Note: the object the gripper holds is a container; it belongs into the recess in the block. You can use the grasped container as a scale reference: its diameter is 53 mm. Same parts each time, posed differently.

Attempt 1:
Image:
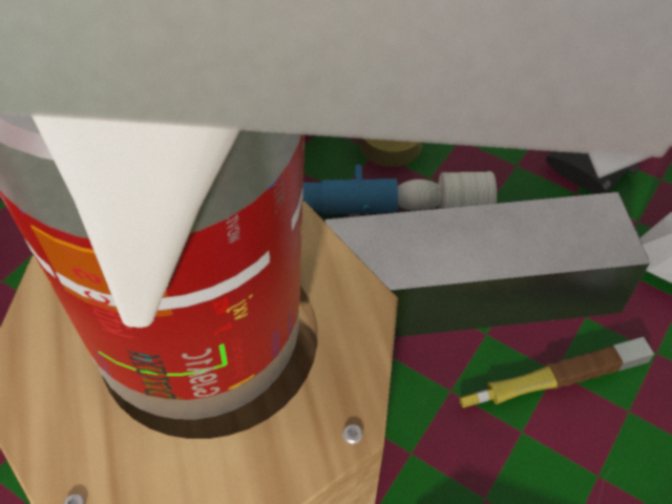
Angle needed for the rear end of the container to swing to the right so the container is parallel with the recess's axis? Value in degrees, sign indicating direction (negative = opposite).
-0.4
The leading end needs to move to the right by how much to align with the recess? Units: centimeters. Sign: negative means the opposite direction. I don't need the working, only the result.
0.2
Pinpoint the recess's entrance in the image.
(209, 336)
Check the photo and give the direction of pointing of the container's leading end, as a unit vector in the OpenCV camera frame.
[-0.05, 0.50, 0.86]
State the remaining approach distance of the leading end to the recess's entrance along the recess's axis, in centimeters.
0.7 cm

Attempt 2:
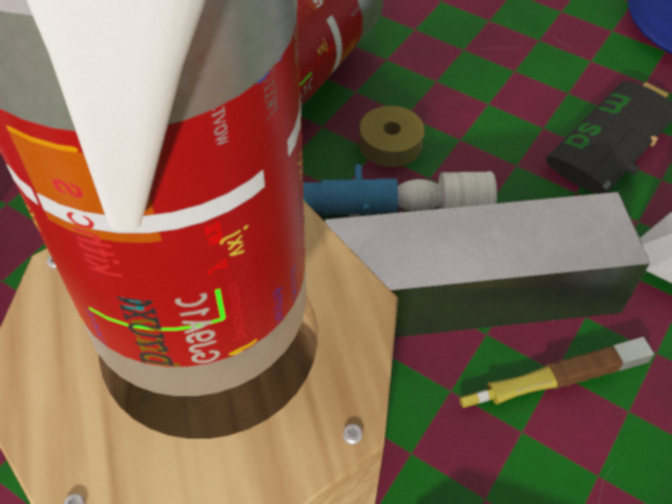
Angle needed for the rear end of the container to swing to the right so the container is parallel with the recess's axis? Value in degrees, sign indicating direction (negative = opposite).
0.0
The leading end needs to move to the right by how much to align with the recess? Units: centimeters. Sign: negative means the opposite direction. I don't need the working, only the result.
0.1
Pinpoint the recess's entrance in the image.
(209, 336)
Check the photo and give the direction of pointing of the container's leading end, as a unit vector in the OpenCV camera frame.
[-0.01, 0.59, 0.81]
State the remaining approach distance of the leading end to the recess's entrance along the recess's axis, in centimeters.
1.8 cm

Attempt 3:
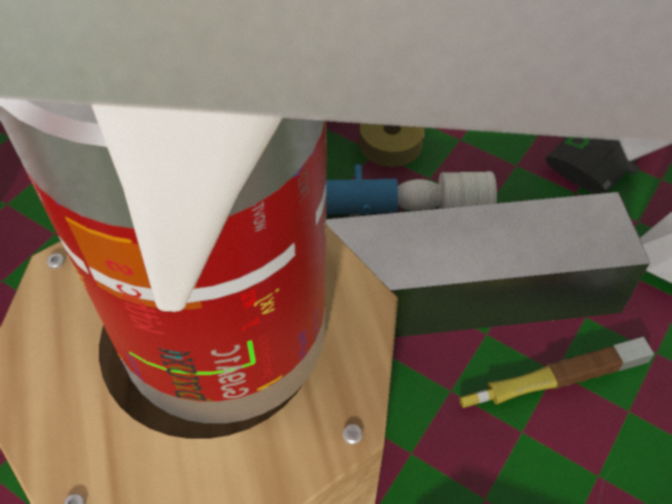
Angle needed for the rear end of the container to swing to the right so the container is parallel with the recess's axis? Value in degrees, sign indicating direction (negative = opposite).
0.8
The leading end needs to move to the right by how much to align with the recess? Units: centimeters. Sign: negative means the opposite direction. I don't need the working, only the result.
-0.4
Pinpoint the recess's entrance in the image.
(209, 336)
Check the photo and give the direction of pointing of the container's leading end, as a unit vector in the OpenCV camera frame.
[-0.01, 0.54, 0.84]
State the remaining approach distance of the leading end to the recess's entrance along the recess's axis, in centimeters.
0.3 cm

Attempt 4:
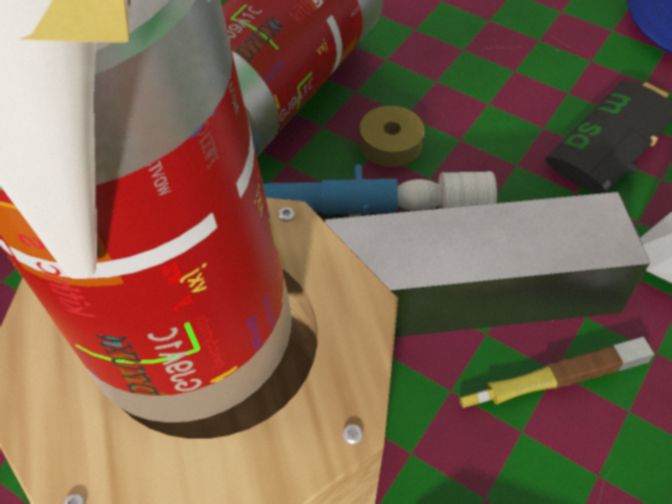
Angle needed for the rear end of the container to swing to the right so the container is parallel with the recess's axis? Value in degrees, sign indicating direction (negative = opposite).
4.7
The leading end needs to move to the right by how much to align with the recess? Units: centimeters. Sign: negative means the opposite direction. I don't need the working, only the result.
0.4
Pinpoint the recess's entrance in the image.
(209, 336)
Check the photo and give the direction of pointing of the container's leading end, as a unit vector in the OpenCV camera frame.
[0.08, 0.60, 0.80]
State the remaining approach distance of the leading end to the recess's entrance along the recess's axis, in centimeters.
0.4 cm

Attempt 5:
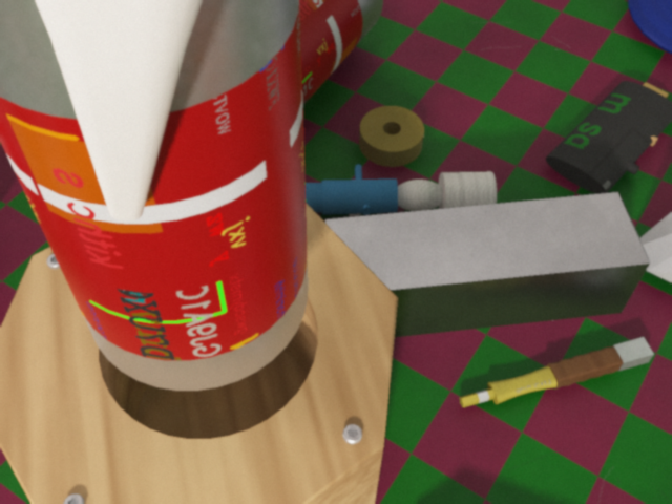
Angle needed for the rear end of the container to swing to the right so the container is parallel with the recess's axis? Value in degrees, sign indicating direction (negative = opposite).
0.0
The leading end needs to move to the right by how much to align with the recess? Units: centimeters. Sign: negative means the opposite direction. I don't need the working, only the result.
0.0
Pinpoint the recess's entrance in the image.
(209, 336)
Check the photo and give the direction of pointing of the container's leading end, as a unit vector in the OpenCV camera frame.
[-0.01, 0.59, 0.81]
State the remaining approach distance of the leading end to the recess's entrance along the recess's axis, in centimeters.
2.0 cm

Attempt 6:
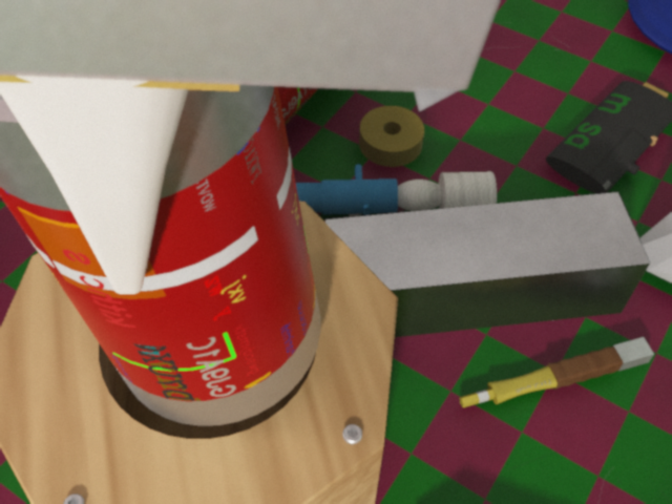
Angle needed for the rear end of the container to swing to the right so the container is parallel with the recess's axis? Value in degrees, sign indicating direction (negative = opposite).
5.3
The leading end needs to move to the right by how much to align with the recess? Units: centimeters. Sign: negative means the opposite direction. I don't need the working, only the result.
-0.3
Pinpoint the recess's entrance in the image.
(209, 336)
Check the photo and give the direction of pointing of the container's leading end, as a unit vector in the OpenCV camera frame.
[0.08, 0.58, 0.81]
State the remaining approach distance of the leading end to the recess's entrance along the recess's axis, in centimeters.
0.2 cm

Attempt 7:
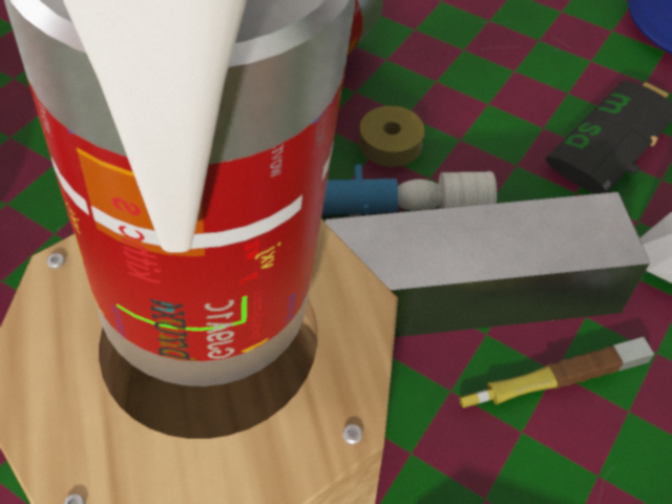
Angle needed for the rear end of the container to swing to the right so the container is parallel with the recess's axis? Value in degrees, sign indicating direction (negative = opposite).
-4.5
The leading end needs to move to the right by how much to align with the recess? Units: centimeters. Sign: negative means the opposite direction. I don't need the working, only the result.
-0.1
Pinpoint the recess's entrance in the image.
(209, 336)
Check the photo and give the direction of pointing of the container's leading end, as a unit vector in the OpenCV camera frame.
[-0.11, 0.54, 0.83]
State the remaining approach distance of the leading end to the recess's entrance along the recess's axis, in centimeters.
1.1 cm
